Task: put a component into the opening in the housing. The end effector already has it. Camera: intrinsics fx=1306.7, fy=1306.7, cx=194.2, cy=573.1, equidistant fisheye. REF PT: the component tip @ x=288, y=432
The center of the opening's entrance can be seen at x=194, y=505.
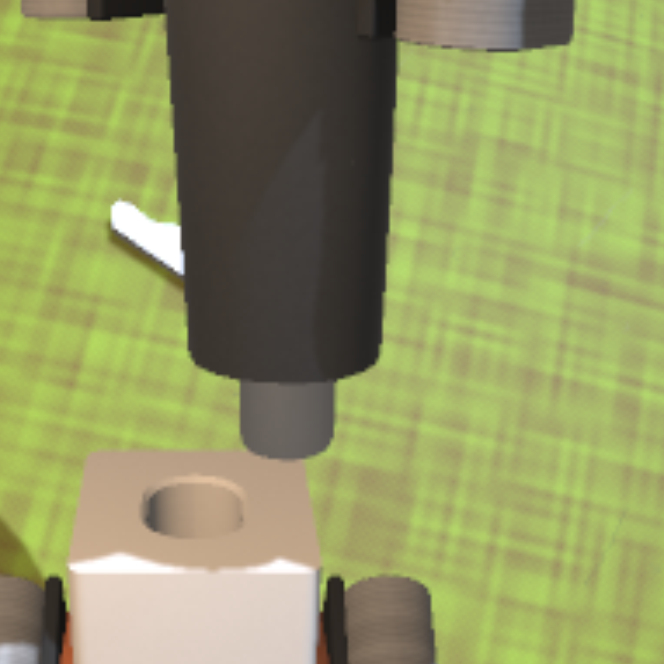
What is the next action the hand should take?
Tilt the component's rear end 2° away from the viewer, pivoting on its leading end. Twist it 9° anticlockwise, as seen from its rear end. Move the component 9 mm to the left and 7 mm away from the viewer. Then guide it straight in.
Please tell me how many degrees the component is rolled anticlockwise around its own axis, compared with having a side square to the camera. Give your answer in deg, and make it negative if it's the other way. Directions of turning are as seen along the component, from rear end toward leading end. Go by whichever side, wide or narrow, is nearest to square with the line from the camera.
-5
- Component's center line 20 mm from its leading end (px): x=288, y=217
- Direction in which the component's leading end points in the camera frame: [0.03, 0.85, 0.52]
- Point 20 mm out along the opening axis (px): x=194, y=311
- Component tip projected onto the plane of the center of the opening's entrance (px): x=284, y=539
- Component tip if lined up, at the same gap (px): x=194, y=402
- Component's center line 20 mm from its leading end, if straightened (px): x=294, y=215
